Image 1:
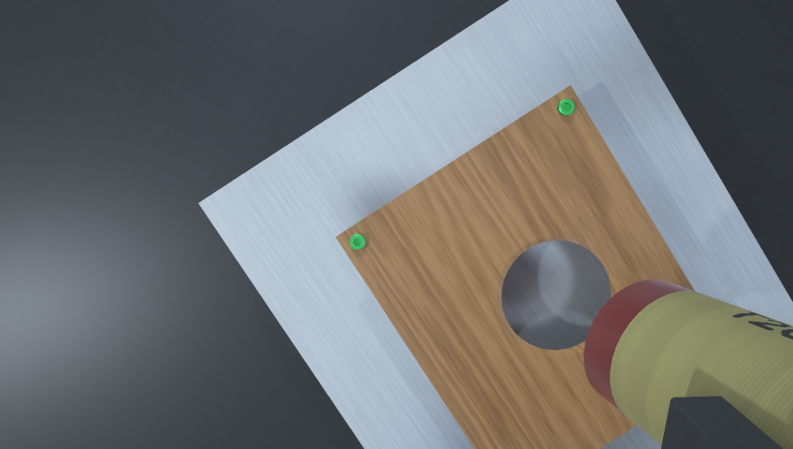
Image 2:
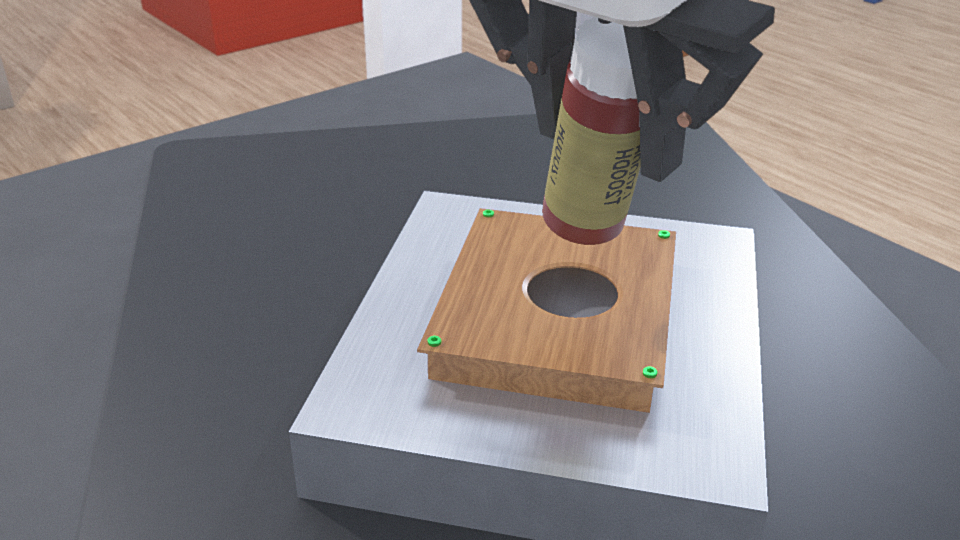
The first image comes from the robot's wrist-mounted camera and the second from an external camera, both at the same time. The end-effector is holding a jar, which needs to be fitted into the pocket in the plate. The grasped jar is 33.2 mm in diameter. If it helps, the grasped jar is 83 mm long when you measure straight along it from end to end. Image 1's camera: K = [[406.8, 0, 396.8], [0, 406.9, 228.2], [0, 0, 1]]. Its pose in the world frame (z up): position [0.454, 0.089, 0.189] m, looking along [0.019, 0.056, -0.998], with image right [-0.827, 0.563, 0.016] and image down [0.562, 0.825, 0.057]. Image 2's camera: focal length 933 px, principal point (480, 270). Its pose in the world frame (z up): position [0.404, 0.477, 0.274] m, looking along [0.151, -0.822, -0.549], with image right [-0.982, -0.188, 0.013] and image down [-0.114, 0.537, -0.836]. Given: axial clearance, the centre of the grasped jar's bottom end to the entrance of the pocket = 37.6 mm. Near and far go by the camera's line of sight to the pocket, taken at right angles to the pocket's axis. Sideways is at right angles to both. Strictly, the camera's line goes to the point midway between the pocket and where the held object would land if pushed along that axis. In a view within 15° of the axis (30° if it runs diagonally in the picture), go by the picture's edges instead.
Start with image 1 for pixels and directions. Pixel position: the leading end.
(634, 339)

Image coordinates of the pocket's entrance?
(557, 296)

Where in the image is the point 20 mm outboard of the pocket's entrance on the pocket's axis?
(585, 311)

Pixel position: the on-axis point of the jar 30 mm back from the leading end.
(764, 412)

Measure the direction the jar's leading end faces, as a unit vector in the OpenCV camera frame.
[-0.24, -0.18, 0.95]

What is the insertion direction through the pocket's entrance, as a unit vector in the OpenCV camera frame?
[-0.02, -0.06, 1.00]

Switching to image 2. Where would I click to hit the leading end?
(582, 218)

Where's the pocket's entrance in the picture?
(572, 289)

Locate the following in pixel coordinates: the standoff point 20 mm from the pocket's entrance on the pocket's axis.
(575, 249)

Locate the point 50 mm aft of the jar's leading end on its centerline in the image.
(605, 119)

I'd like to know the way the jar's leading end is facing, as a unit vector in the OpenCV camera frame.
[-0.08, 0.67, 0.74]

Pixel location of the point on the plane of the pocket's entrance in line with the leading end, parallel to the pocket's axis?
(576, 295)

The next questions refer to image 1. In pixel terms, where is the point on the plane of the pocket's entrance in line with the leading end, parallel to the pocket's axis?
(569, 303)

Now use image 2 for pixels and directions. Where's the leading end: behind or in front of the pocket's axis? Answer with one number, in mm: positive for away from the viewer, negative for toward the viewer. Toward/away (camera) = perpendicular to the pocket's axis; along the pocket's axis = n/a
-4.7

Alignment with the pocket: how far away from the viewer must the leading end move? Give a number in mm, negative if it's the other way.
4.7

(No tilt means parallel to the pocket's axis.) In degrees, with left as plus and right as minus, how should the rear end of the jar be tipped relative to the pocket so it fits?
+6°

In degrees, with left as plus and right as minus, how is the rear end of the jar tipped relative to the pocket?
-6°

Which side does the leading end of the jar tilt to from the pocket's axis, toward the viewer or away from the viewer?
Away

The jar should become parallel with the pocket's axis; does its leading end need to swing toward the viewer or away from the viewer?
Toward
